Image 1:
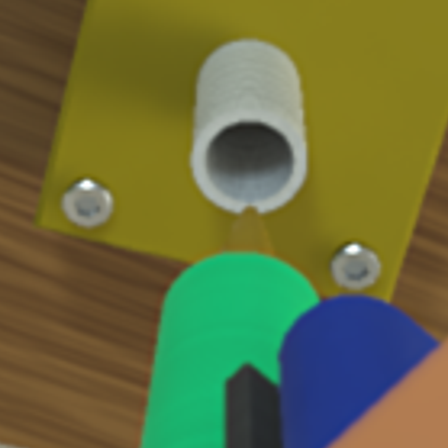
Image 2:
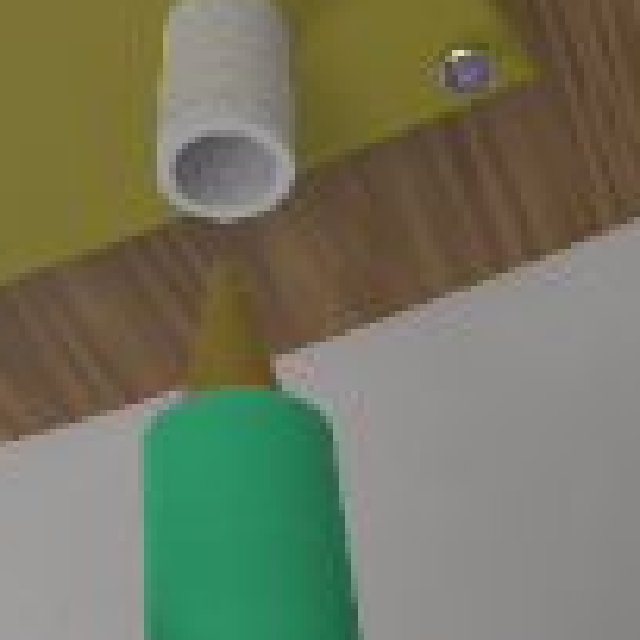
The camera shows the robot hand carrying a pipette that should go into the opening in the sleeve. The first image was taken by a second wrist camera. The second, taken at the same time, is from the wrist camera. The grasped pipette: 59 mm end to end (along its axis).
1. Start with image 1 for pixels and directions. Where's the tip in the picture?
(250, 213)
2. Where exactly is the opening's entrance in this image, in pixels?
(249, 161)
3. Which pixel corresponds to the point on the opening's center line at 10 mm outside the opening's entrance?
(250, 207)
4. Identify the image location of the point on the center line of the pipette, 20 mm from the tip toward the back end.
(241, 338)
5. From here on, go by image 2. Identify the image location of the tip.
(223, 266)
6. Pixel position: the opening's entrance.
(224, 171)
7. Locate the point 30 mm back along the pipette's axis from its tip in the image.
(248, 586)
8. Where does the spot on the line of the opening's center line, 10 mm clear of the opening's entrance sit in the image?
(224, 256)
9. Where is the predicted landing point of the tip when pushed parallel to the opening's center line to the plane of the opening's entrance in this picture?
(224, 172)
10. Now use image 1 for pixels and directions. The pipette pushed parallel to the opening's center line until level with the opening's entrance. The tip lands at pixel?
(249, 161)
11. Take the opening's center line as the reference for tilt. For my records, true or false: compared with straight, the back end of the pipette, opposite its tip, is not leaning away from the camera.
False
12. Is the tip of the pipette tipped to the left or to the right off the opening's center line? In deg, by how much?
right, 2°
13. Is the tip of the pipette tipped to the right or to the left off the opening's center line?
right
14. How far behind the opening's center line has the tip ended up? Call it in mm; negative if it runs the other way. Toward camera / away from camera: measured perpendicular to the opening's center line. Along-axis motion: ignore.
0.0
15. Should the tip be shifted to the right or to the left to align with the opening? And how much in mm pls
0.0 mm
